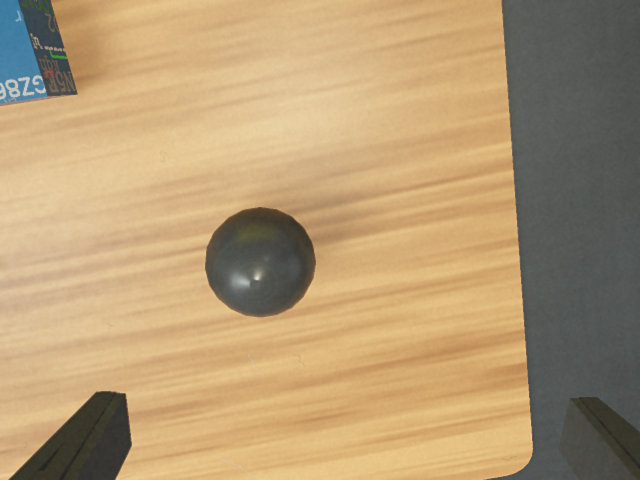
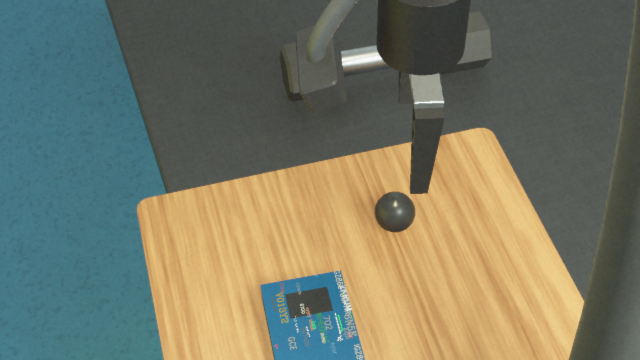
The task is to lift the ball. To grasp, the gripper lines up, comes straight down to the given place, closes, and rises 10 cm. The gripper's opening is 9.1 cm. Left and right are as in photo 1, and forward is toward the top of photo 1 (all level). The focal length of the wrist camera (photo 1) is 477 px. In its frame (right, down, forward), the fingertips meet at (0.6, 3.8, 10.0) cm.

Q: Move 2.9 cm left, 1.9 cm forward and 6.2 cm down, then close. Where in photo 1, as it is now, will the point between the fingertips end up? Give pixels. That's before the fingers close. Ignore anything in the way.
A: (242, 241)

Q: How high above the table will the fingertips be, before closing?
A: 1.0 cm

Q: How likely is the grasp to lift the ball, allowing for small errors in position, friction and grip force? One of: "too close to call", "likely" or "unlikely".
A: likely

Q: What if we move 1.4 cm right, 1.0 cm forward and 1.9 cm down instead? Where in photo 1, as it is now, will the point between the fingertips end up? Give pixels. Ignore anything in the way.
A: (400, 334)
